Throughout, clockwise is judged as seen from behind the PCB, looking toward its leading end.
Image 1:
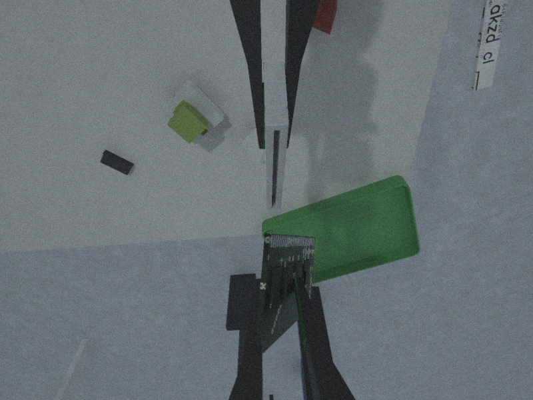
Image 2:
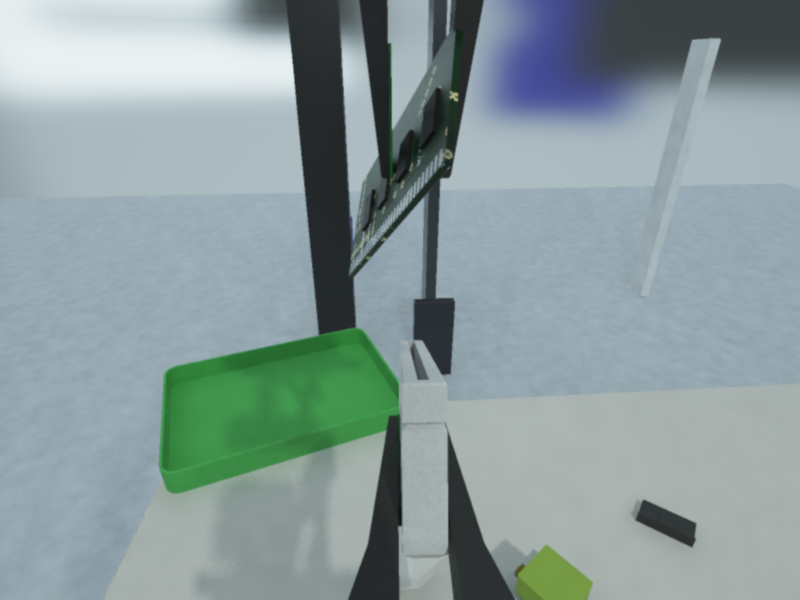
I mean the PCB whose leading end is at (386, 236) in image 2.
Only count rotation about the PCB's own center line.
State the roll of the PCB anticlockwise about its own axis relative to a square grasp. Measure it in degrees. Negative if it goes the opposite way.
20.8
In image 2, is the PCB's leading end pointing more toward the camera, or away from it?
Toward
